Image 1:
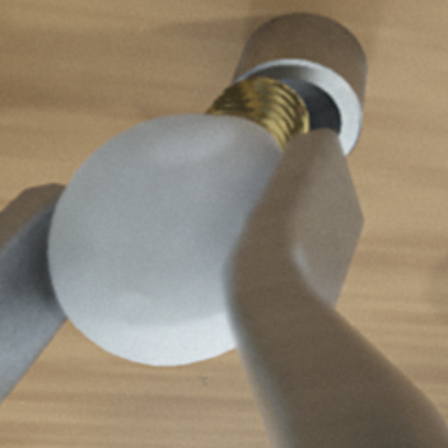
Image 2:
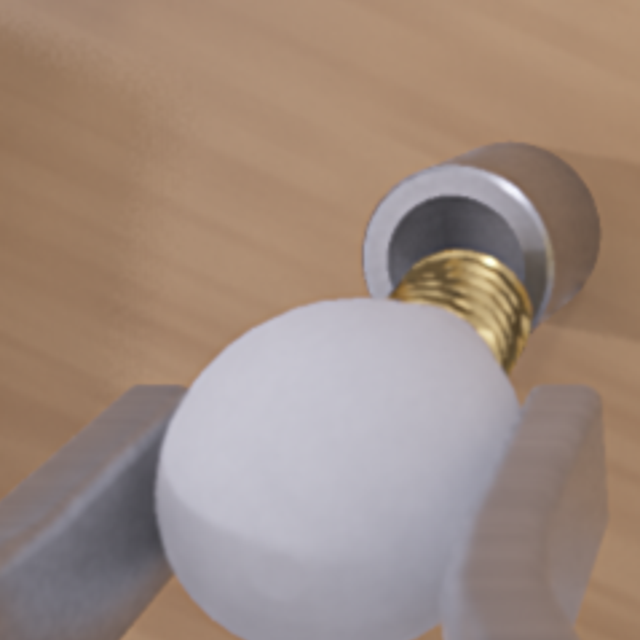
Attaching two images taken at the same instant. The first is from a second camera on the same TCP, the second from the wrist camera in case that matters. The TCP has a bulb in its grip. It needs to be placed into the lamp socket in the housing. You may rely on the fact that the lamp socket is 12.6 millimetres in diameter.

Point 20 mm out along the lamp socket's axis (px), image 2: (344, 331)
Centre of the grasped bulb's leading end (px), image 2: (465, 312)
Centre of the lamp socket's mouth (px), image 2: (455, 265)
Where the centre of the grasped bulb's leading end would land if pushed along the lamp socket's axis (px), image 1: (266, 105)
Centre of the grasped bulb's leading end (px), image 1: (262, 119)
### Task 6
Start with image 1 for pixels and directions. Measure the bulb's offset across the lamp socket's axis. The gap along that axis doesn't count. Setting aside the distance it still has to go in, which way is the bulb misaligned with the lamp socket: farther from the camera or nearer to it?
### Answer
Nearer
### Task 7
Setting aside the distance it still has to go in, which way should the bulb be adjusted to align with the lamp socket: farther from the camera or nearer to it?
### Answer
Farther
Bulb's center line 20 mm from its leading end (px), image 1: (205, 203)
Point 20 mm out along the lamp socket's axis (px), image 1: (269, 220)
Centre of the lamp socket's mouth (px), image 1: (291, 122)
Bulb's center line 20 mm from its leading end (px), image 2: (383, 428)
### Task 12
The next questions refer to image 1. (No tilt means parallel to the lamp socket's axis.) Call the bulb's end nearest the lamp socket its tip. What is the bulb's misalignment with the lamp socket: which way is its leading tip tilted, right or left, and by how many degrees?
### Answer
Right, 9 degrees
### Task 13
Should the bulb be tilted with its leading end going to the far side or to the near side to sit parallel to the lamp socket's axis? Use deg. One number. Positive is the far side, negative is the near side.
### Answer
-4
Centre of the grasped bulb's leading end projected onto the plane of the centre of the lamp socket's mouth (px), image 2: (481, 301)
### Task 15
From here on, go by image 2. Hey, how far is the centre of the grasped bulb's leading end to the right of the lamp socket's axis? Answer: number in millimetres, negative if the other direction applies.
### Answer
2.2
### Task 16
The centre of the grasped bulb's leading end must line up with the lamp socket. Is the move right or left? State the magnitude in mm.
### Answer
2.2 mm left
